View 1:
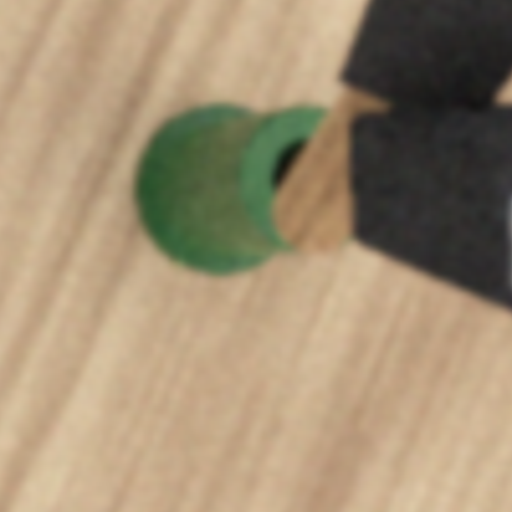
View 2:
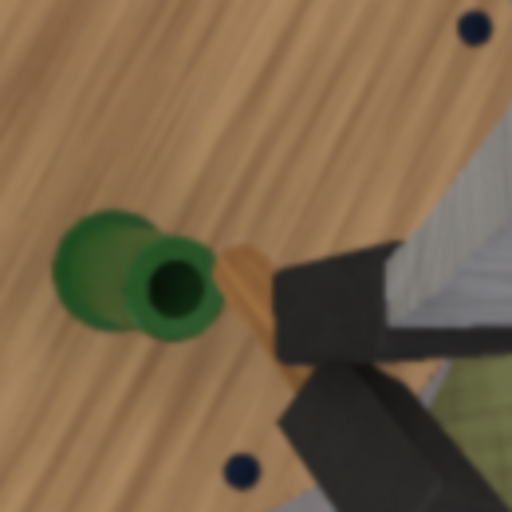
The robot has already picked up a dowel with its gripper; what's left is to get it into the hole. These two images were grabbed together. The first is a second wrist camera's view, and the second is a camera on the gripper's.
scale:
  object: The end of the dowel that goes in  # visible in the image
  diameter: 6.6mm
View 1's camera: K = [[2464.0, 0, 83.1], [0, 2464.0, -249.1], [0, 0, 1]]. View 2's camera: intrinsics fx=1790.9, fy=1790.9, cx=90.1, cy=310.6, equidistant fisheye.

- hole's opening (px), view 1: [311, 178]
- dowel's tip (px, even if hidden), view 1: [310, 218]
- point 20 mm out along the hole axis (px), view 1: [383, 170]
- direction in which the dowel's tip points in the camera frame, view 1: [-0.15, 0.51, 0.85]
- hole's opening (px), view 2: [175, 289]
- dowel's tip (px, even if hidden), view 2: [239, 267]
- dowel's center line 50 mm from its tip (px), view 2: [400, 481]
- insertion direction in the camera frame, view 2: [-0.22, -0.09, 0.97]
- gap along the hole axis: 12.3 mm
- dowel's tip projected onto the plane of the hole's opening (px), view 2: [208, 260]
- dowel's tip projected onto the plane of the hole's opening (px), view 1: [269, 221]

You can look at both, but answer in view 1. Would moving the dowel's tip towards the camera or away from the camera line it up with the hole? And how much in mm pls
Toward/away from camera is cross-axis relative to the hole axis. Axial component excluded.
away, 4.2 mm

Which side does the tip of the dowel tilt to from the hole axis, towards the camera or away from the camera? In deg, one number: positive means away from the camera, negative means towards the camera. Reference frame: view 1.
0

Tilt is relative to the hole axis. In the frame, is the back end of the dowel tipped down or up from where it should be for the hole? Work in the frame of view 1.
up

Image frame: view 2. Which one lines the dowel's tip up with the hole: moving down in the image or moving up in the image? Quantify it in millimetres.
down, 4.4 mm
